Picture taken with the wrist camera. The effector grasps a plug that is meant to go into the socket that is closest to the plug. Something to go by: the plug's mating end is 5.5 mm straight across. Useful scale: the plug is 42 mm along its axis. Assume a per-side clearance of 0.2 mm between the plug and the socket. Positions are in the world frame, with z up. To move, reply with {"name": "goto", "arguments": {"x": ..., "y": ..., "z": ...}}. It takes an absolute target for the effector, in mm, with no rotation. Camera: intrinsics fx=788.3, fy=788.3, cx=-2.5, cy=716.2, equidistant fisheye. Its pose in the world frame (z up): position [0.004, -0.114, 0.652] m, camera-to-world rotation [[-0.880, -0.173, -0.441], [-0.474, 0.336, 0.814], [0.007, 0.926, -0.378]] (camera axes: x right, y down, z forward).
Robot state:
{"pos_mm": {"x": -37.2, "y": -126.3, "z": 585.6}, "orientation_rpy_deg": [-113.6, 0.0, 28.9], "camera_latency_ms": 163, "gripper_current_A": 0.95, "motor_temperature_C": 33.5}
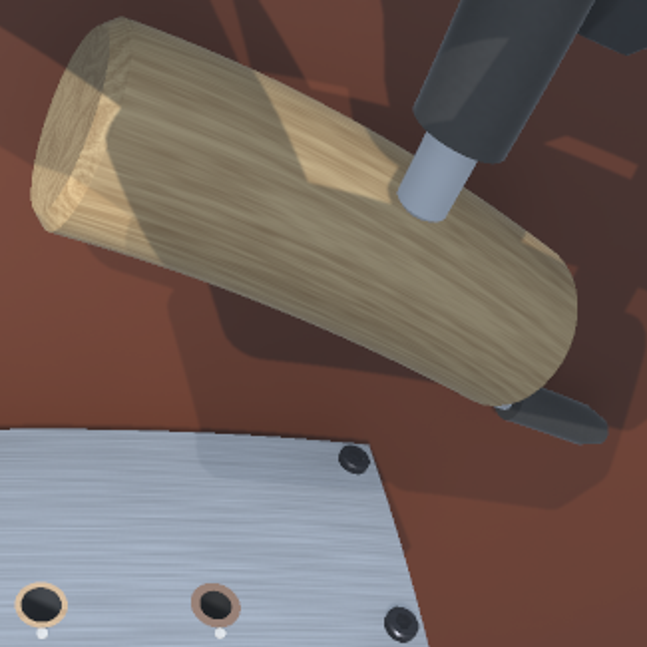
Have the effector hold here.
{"name": "goto", "arguments": {"x": -37.2, "y": -126.3, "z": 585.6}}

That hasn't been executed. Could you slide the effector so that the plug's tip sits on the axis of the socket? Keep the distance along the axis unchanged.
{"name": "goto", "arguments": {"x": -33.1, "y": -124.0, "z": 585.5}}
